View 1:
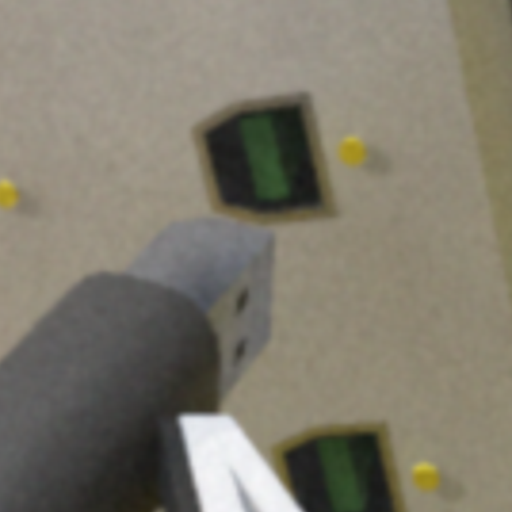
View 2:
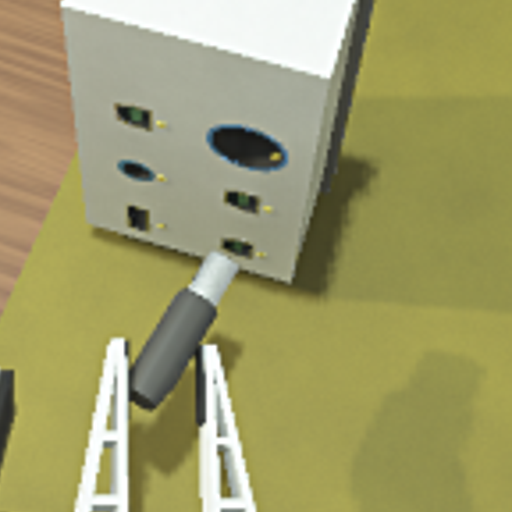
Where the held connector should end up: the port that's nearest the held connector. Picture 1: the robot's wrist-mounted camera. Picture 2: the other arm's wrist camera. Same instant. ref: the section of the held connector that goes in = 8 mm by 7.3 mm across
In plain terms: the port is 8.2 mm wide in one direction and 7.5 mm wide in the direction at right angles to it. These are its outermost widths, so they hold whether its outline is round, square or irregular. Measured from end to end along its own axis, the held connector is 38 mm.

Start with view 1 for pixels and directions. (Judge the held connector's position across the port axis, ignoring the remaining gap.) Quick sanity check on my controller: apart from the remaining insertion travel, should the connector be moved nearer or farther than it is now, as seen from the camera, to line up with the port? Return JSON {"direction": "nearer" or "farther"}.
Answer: {"direction": "nearer"}
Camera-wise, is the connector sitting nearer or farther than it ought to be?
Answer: farther
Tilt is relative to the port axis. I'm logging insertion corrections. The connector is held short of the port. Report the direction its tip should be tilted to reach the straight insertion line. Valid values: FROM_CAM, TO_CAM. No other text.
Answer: FROM_CAM
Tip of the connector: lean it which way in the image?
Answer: Left
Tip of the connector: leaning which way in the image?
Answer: Right
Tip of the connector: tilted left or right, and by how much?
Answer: Right by 10°
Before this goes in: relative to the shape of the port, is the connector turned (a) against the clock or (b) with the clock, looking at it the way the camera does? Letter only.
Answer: b
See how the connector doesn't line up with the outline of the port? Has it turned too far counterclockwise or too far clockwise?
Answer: clockwise
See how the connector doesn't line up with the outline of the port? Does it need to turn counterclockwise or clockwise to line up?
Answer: counterclockwise
